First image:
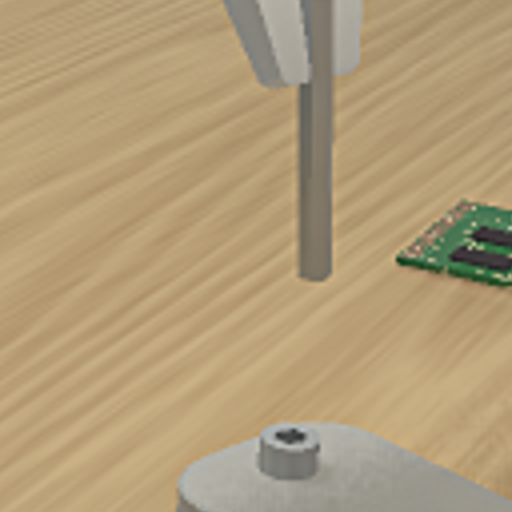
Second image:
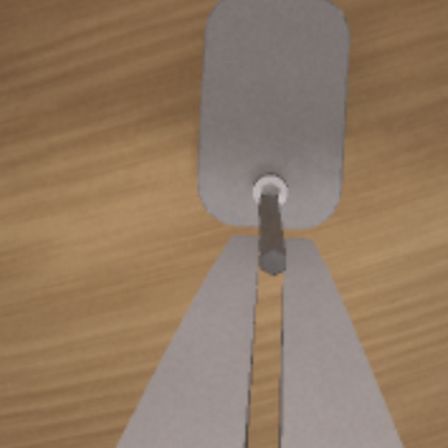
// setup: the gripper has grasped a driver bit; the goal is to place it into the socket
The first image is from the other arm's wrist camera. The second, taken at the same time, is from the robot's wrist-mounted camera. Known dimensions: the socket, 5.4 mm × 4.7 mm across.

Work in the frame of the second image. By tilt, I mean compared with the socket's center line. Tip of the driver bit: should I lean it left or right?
Right.
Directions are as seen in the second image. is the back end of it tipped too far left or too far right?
right
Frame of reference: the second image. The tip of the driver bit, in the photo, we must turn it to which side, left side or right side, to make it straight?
right
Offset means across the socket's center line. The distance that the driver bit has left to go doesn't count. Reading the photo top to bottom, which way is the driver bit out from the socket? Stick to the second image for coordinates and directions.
Toward the top
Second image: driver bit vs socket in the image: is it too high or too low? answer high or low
high
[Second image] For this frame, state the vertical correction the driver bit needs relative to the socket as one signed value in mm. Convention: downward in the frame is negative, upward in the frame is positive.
-1.7 mm
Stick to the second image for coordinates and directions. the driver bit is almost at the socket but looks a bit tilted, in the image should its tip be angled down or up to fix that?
its tip should be angled down.
